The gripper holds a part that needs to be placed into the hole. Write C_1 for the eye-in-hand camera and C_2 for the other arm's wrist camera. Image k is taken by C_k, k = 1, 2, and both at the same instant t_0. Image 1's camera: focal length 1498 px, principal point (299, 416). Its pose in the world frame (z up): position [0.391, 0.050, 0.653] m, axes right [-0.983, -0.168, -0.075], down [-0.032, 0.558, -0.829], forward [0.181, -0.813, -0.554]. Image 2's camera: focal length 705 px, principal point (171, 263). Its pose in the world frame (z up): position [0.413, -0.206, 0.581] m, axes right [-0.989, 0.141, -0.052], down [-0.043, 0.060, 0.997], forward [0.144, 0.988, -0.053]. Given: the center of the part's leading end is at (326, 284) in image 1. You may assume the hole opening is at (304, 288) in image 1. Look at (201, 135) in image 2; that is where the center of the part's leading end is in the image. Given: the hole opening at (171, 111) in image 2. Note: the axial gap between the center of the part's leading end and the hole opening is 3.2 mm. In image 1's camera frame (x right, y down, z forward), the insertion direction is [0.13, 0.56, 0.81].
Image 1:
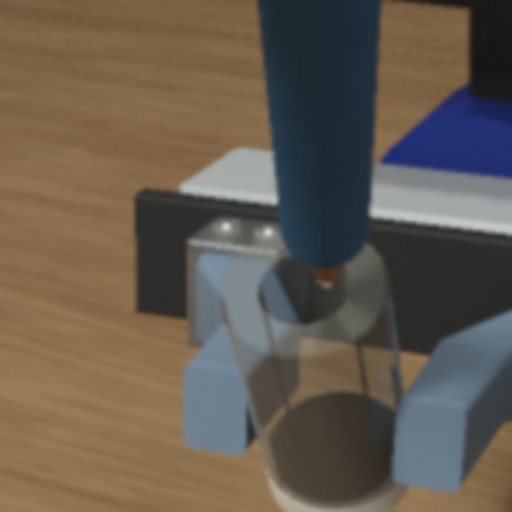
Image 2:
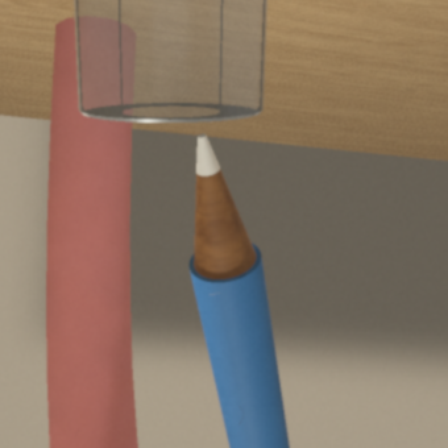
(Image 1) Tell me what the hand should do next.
Tilt the part's rear end 2.8° left and 20.5° away from the camera, pivoting on its leading end. Shift the part 3 mm left and 3 mm away from the camera. Then slide it straight in.
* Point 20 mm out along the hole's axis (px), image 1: (282, 183)
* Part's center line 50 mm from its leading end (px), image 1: (322, 109)
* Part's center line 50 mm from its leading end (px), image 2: (251, 402)
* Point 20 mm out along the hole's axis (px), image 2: (171, 264)
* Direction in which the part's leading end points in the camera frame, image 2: [-0.19, -0.79, -0.58]
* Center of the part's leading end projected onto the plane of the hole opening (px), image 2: (202, 110)
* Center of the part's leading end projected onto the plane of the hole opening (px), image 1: (329, 300)
